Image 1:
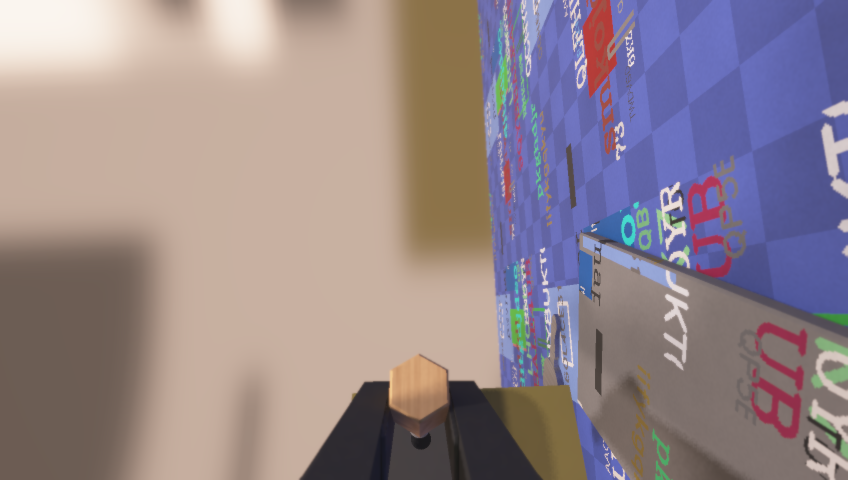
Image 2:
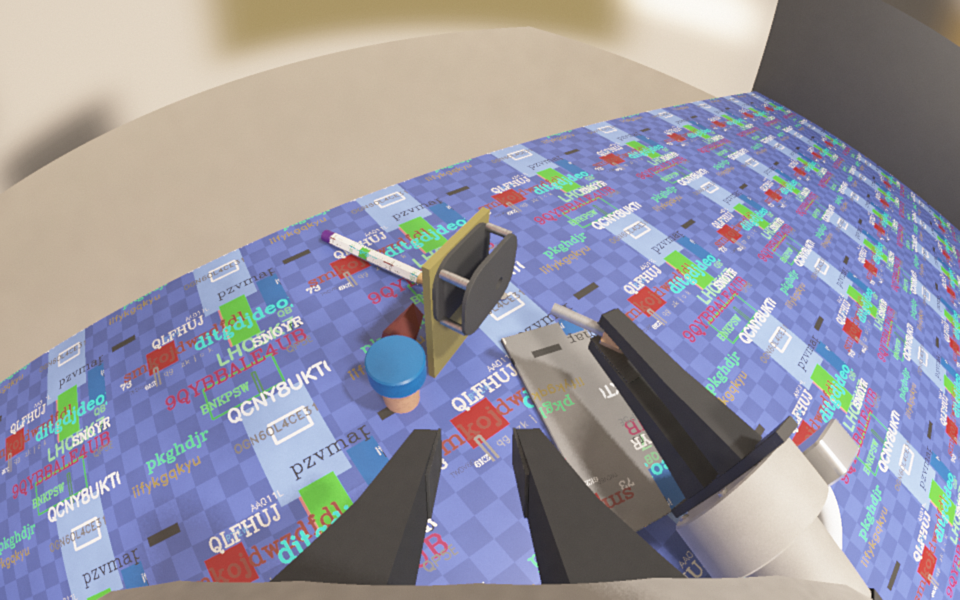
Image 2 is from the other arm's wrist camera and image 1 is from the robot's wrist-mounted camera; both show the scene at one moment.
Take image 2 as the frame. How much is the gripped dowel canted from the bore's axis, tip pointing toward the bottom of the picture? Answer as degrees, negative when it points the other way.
0
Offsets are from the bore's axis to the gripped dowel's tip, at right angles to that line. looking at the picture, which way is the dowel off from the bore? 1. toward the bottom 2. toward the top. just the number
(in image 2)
1
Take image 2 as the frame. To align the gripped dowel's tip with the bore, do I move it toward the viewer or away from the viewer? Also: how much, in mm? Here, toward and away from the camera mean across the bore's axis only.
away, 0.2 mm
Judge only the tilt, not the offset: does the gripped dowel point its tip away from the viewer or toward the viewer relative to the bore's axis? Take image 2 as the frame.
toward
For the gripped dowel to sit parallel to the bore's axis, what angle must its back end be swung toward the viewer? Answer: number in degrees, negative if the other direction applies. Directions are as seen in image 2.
2
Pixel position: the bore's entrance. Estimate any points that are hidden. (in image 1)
(421, 438)
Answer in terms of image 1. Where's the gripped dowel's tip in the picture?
(419, 426)
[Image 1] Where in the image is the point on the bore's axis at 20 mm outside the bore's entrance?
(419, 430)
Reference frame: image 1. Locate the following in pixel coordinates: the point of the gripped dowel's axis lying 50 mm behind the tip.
(419, 386)
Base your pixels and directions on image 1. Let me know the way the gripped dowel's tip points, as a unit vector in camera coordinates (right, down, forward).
[0.00, 0.52, 0.85]
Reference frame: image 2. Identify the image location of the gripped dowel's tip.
(552, 308)
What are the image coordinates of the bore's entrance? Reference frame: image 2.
(499, 283)
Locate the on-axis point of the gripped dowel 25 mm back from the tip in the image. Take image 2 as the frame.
(595, 327)
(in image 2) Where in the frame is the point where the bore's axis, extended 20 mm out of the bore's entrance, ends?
(531, 297)
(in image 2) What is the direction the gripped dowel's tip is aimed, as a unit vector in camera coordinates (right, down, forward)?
[-0.87, -0.40, 0.28]
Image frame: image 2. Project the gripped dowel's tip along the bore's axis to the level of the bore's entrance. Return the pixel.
(498, 284)
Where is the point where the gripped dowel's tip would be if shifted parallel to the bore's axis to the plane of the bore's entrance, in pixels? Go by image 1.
(422, 440)
